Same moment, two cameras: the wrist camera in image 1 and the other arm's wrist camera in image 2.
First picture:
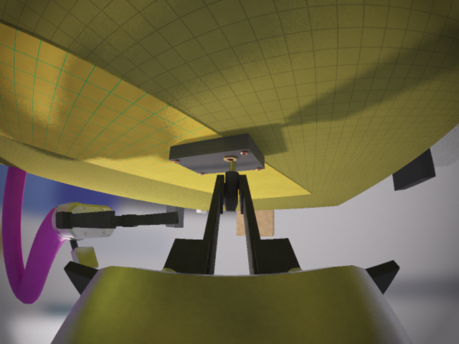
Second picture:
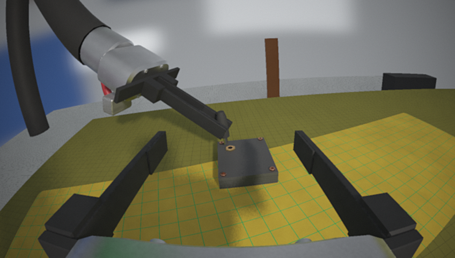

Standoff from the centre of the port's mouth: 3.4 mm
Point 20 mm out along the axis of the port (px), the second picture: (228, 133)
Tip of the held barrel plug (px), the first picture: (232, 161)
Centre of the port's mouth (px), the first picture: (230, 159)
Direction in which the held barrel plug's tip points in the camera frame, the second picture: [0.15, 0.90, 0.41]
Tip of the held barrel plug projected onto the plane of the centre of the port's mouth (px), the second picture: (226, 146)
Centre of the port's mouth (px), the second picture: (230, 147)

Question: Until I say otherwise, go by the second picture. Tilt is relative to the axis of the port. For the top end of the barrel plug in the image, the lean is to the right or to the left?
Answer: left

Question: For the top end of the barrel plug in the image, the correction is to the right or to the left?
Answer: right

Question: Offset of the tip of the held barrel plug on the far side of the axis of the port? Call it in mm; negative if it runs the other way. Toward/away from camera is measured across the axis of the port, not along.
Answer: 4.1

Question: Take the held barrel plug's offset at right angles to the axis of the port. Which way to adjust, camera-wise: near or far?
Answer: Near.
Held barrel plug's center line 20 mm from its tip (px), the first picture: (231, 183)
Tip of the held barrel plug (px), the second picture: (226, 144)
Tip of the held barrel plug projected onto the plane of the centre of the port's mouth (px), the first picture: (232, 157)
